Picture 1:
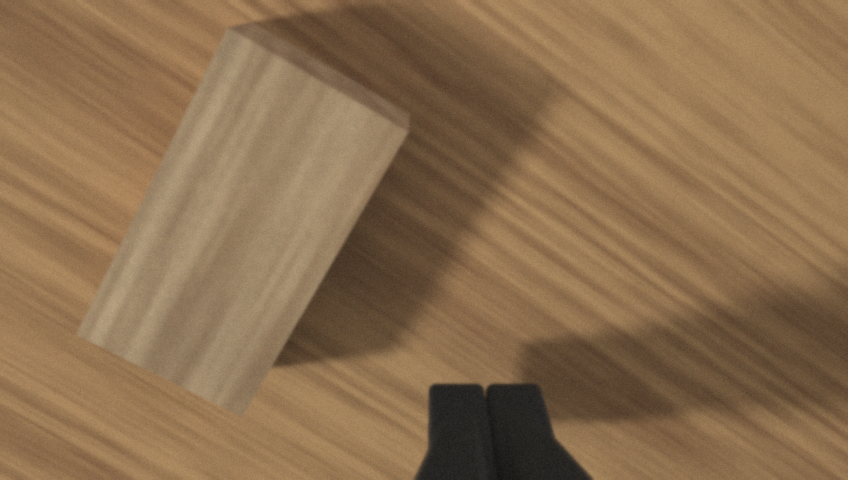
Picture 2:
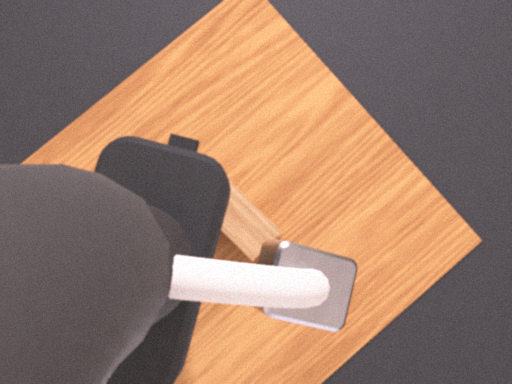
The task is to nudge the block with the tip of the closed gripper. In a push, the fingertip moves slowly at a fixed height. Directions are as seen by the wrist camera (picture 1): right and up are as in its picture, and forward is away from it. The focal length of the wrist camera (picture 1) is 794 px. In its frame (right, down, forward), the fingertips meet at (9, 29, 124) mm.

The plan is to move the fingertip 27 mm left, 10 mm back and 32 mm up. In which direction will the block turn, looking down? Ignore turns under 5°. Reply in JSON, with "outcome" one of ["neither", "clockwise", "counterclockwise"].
{"outcome": "counterclockwise"}
